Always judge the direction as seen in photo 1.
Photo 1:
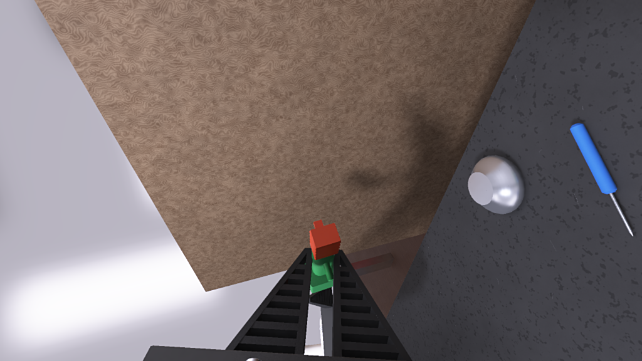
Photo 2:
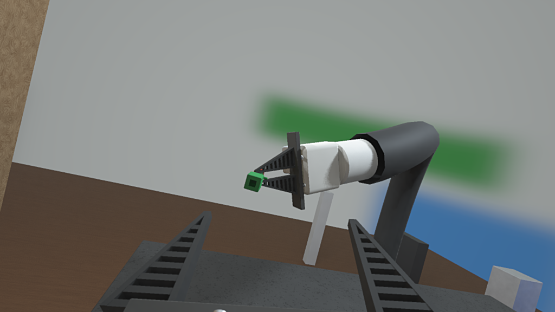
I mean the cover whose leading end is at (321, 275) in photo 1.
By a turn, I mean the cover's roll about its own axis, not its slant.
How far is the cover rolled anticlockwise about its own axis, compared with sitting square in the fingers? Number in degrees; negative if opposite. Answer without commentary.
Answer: 21

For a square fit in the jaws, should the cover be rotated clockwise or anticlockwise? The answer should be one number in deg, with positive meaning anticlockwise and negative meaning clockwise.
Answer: -21
